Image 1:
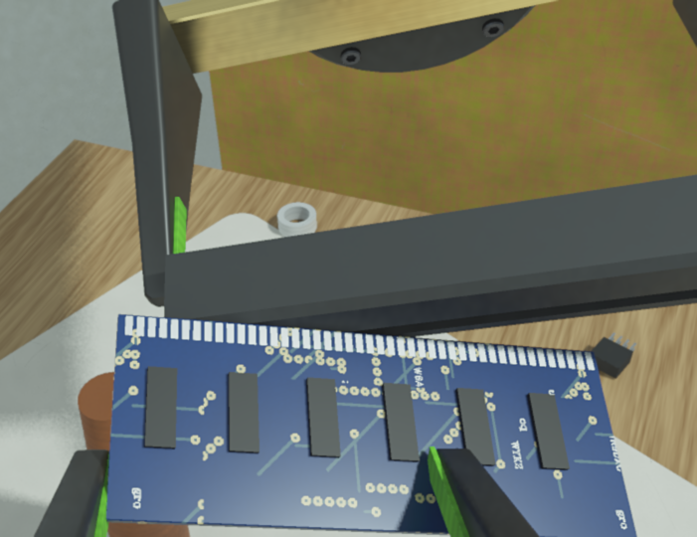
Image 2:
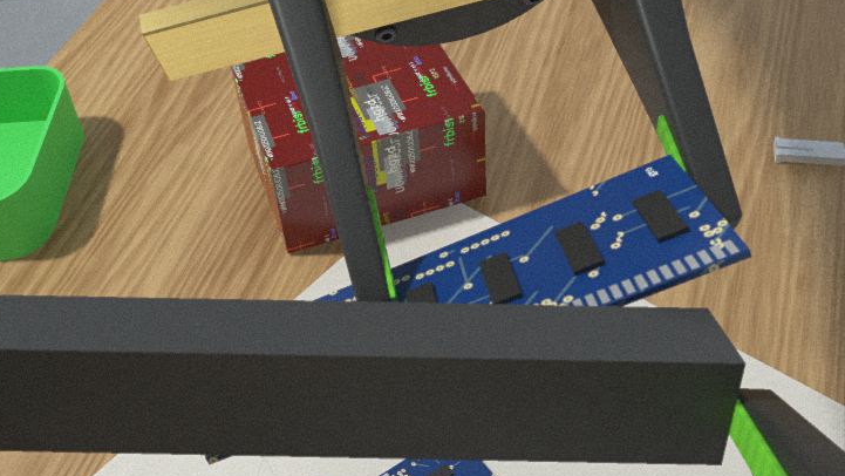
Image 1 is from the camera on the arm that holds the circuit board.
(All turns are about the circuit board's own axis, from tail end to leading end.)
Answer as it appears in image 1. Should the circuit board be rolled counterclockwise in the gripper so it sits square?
yes

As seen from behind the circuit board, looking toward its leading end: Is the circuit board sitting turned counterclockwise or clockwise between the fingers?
clockwise
